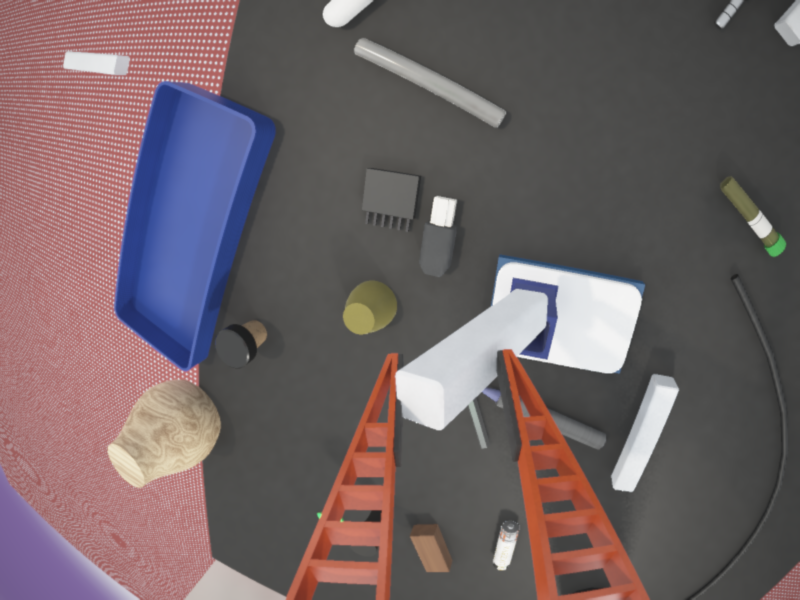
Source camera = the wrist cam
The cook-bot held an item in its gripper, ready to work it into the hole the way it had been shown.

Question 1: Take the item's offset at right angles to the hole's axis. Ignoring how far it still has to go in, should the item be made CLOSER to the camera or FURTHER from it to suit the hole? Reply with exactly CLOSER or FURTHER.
FURTHER
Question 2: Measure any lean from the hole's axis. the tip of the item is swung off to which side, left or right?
right
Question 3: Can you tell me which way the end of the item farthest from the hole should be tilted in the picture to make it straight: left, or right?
Right
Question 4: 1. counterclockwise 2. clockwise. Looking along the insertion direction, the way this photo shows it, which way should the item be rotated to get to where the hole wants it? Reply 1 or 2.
2
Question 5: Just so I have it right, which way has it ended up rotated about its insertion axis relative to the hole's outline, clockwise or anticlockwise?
Anticlockwise
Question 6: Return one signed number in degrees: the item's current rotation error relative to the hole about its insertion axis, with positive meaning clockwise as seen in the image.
-8
